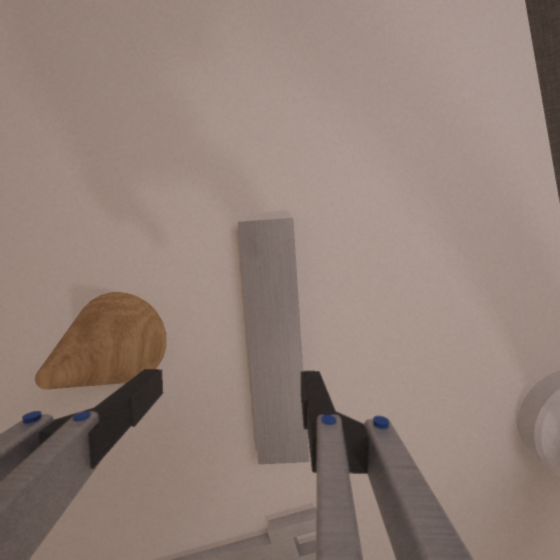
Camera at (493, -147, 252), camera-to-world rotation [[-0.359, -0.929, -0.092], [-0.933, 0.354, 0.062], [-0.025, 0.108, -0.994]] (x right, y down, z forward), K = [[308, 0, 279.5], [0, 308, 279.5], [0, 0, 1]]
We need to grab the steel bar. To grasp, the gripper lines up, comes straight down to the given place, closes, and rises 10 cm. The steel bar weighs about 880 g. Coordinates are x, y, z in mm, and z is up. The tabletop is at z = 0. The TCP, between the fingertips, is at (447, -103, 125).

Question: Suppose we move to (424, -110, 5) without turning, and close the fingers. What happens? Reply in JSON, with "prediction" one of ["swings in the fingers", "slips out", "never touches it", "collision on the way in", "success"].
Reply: {"prediction": "success"}

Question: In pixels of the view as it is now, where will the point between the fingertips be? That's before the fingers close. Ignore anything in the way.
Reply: (276, 341)
